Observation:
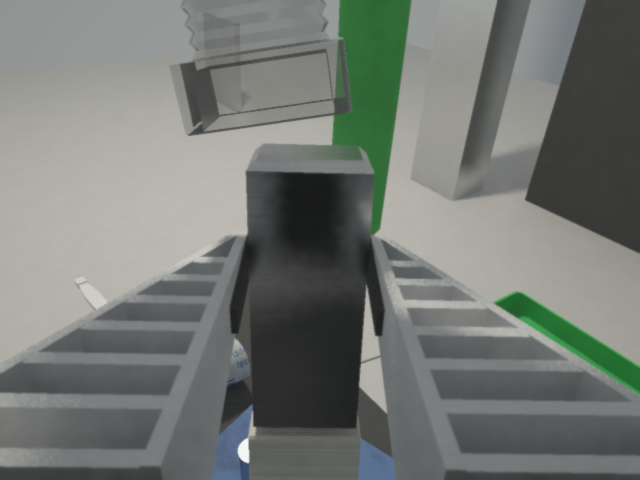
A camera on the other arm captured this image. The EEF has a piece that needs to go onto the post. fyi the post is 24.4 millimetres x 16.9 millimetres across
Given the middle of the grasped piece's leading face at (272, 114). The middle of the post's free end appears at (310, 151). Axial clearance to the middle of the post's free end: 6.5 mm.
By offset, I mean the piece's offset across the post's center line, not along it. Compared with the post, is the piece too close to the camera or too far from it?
Too far
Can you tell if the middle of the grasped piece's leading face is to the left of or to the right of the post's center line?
Left
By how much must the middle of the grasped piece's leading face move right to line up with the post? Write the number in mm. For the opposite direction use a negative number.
+7.8
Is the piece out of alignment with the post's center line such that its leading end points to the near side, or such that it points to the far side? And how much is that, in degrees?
Near side, 1°
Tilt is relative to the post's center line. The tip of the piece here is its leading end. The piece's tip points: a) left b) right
b
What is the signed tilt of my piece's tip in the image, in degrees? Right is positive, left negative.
10°
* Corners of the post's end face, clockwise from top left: (263, 143), (358, 145), (363, 160), (257, 158)
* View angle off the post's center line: 77°
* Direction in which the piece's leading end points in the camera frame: [0.14, 0.91, 0.38]
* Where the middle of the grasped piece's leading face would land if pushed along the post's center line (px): (272, 146)
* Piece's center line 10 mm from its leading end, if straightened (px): (272, 63)
